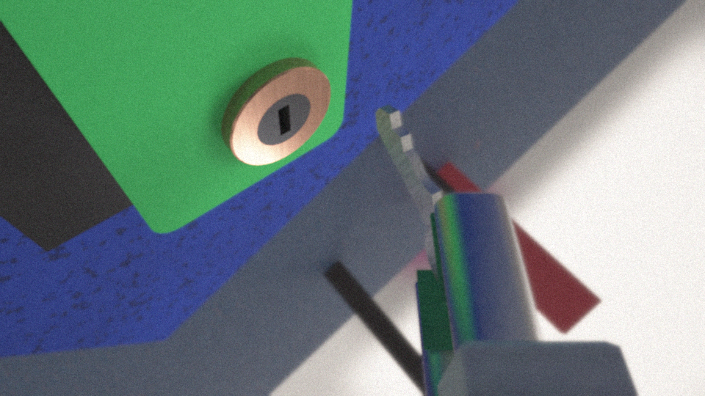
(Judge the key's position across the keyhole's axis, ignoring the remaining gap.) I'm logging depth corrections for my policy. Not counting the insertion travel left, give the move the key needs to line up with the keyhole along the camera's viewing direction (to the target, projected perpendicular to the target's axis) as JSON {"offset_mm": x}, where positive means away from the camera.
{"offset_mm": -7}
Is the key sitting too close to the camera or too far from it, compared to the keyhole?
Too far
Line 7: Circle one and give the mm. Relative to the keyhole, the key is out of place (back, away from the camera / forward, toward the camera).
Back, away from the camera, 7 mm
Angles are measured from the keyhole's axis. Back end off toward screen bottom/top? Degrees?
Toward screen bottom, 18°
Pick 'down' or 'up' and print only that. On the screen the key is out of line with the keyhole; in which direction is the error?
up
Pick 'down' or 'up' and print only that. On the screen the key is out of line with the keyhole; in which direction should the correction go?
down
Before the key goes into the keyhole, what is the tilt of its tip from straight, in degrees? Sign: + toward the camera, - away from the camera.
+12°
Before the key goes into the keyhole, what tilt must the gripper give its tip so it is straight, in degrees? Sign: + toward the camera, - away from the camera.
-12°
